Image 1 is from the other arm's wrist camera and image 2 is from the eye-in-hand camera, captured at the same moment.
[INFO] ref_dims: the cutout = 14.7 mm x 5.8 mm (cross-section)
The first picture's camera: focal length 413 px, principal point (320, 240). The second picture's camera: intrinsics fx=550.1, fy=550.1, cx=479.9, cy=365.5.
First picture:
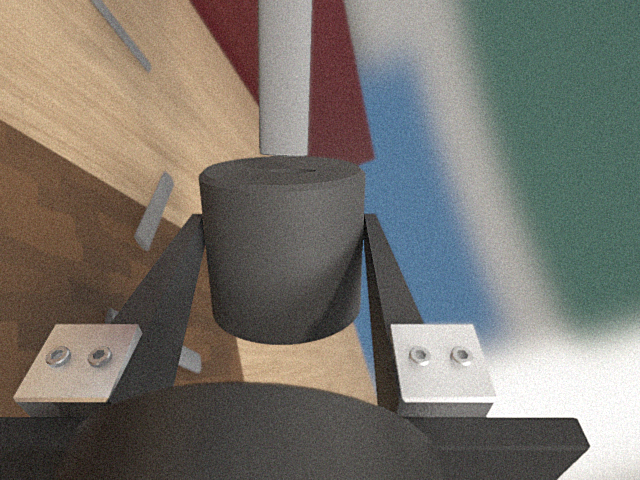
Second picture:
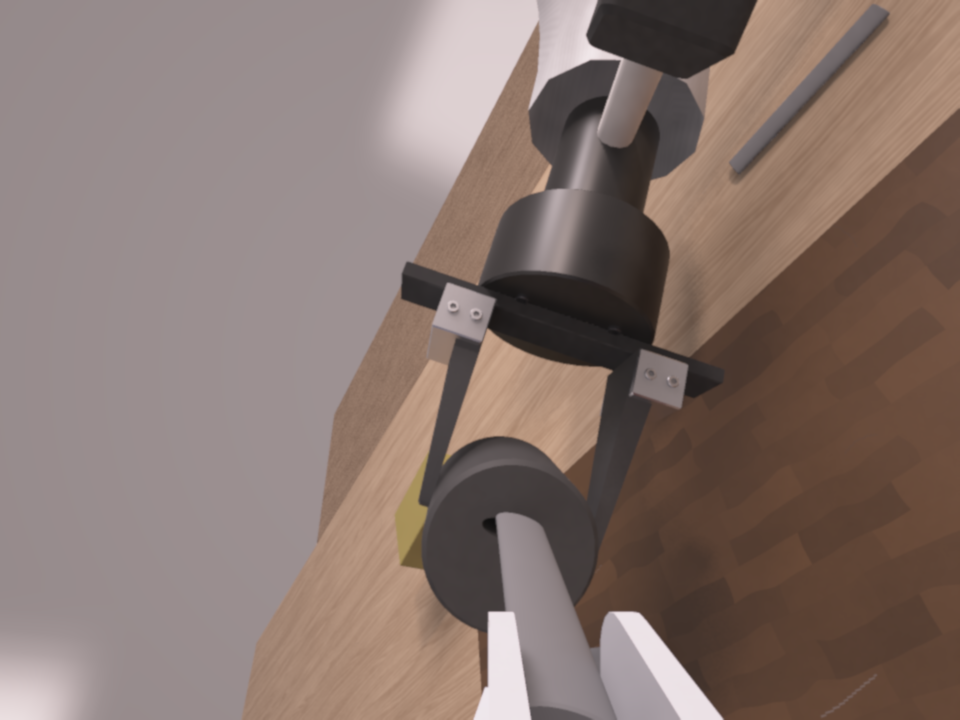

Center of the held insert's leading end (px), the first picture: (283, 155)
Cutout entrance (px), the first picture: (291, 170)
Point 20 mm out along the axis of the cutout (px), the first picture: (290, 100)
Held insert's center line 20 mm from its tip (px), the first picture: (284, 80)
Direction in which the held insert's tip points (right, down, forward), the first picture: [-0.04, 0.94, 0.35]
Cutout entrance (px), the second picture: (506, 530)
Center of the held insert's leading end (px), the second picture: (519, 523)
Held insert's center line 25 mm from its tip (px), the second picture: (527, 554)
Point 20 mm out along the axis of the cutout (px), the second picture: (513, 555)
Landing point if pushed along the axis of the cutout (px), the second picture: (517, 518)
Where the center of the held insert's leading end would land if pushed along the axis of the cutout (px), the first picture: (283, 173)

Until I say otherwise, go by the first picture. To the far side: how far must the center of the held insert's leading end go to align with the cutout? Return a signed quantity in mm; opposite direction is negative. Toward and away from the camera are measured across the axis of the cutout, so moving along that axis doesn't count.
4.1

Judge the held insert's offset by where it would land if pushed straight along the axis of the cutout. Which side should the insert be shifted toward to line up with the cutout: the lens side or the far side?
the far side

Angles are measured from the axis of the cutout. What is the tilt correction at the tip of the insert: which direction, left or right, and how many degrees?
Right, 2°

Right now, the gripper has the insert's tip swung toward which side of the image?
Left

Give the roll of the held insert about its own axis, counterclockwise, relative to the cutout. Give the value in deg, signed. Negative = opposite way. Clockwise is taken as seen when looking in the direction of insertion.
1

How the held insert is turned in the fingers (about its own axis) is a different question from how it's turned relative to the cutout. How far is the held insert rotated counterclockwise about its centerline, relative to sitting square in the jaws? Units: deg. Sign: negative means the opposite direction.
-18

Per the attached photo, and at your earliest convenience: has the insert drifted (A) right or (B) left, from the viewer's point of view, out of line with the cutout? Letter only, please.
B

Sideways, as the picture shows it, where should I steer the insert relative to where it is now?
Further right
